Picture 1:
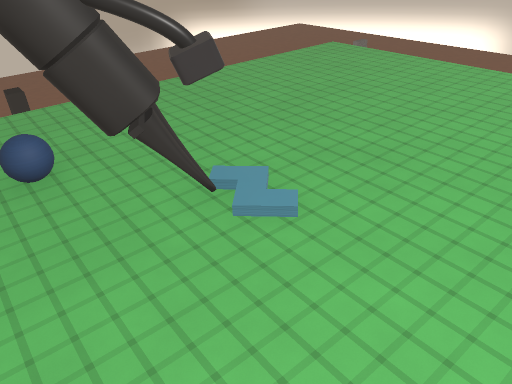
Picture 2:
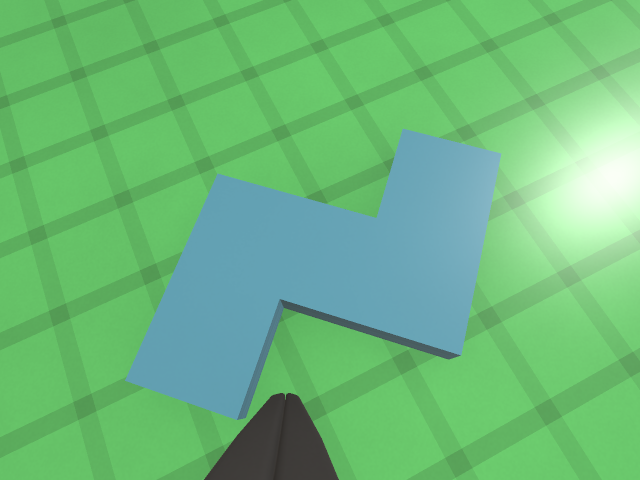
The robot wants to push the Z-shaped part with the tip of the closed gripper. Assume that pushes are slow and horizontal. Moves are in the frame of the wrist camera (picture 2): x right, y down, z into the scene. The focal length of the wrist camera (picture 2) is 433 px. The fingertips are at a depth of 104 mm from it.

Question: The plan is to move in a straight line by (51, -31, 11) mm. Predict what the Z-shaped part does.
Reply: It slides, and turns counterclockwise by about 25° (seen from above).

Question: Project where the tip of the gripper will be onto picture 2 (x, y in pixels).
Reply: (483, 266)

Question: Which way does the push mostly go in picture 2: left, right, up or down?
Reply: right

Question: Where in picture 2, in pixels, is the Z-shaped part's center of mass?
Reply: (329, 263)

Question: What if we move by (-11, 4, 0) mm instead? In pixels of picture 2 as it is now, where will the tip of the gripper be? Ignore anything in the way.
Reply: (241, 417)
